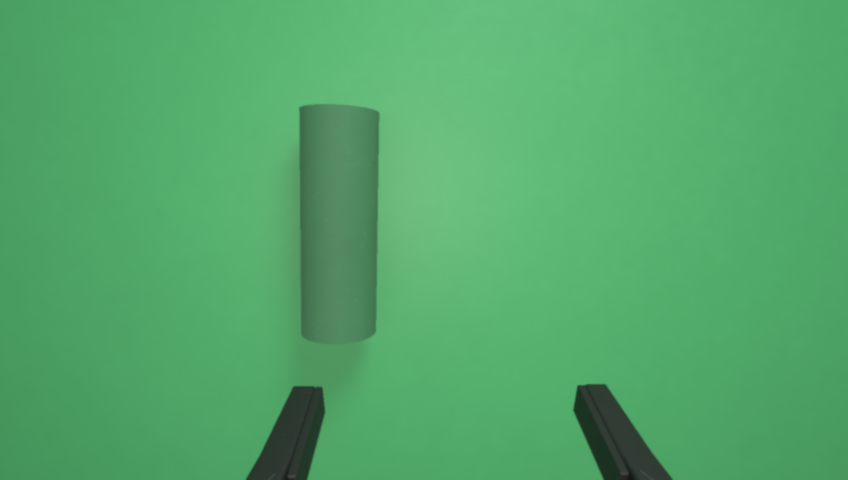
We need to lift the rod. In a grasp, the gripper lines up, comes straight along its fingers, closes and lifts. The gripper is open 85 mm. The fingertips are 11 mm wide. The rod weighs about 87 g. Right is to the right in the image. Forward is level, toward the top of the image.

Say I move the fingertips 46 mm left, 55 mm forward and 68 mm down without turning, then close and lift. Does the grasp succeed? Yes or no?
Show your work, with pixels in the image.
Open fingertips: (253, 219) and (432, 218)
Their height above the table: 10 mm
Way in: clear.
The fingers overlap it by 27 mm from their tips.
Width at the pads: 34 mm
Once gripped, the pads press on it head-on.
Weight: about 87 g
Center of mass: (339, 224)
The pads can hold that.
Answer: Yes

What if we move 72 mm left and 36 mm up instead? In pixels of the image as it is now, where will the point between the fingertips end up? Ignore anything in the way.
(177, 468)

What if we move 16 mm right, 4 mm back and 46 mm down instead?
(477, 356)

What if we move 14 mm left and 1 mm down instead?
(410, 396)
